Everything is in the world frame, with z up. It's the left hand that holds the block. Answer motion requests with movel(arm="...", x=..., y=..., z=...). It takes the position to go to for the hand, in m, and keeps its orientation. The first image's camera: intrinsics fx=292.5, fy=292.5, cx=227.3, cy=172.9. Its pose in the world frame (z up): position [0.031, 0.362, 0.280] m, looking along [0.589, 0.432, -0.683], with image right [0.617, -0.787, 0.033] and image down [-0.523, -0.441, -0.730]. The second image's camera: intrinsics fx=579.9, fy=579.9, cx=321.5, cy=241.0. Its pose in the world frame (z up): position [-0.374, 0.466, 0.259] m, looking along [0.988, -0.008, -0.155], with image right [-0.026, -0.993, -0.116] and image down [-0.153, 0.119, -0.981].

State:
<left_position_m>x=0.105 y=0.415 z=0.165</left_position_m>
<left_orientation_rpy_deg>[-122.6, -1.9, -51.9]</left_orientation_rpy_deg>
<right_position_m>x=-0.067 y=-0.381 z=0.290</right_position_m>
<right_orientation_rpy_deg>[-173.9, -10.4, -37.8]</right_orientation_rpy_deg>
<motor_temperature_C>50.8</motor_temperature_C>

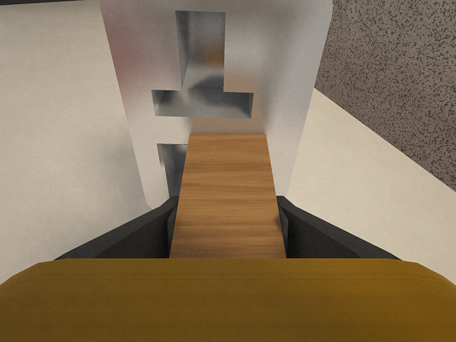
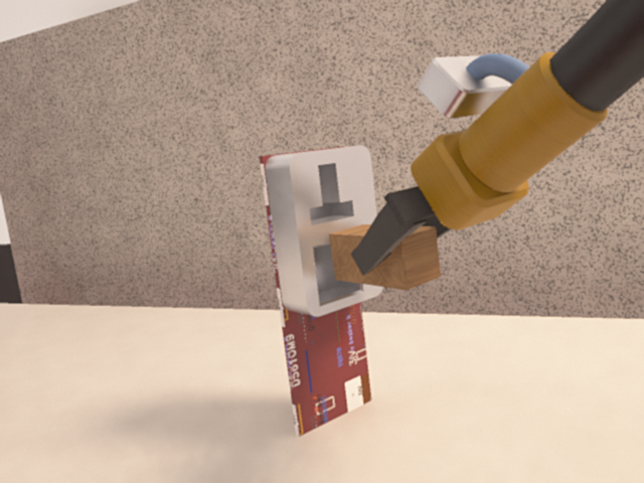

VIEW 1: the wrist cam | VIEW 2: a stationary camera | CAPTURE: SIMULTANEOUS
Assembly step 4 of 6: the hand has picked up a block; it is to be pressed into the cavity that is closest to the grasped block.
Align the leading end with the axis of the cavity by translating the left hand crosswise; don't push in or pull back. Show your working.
Now at x=0.105 y=0.415 z=0.165
Move by x=-0.008 y=0.011 z=-0.014
x: 0.105 - 0.008 = 0.097
y: 0.415 + 0.011 = 0.426
z: 0.165 - 0.014 = 0.151
Final answer: movel(arm="left", x=0.097, y=0.426, z=0.151)
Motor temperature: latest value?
50.8 C
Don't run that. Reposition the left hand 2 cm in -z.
movel(arm="left", x=0.105, y=0.415, z=0.145)
